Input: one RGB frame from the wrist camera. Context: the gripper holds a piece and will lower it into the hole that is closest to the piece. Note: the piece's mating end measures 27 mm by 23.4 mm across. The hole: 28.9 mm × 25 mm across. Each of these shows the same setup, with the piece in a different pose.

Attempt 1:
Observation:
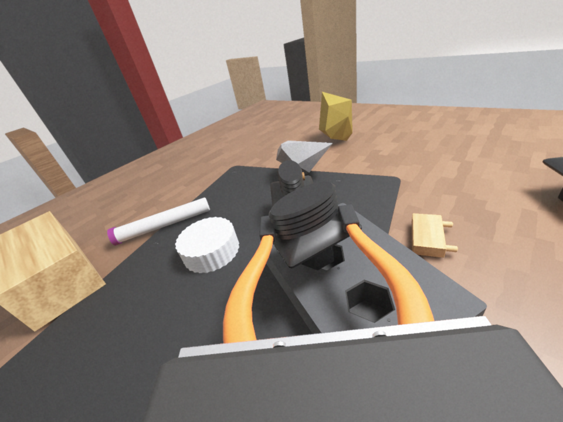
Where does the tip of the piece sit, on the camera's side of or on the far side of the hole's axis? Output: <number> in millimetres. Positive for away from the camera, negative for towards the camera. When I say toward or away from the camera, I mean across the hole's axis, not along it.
-4.6

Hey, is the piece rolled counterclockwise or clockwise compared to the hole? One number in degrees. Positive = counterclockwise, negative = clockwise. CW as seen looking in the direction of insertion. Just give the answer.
-2
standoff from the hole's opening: 3.9 mm

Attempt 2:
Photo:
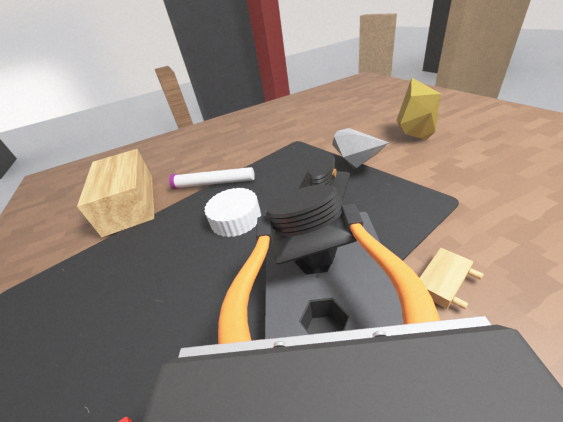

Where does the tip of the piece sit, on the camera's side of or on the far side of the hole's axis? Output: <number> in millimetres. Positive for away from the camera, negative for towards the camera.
-0.1

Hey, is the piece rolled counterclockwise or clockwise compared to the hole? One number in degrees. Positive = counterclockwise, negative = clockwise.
4
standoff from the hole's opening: 4.3 mm

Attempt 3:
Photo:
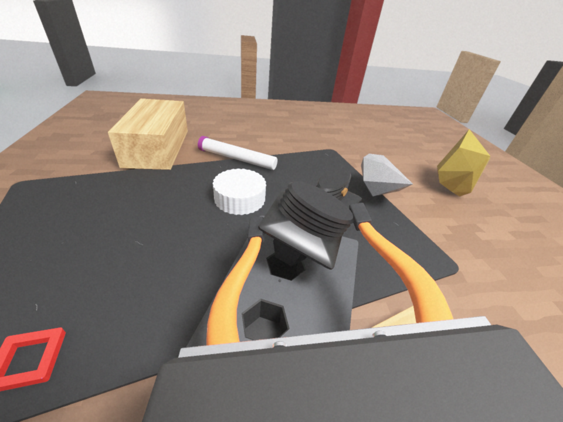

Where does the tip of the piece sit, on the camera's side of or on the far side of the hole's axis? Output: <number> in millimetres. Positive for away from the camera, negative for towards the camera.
5.0

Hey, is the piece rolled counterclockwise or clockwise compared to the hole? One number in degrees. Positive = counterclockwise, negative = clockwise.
-3
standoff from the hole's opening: 8.4 mm
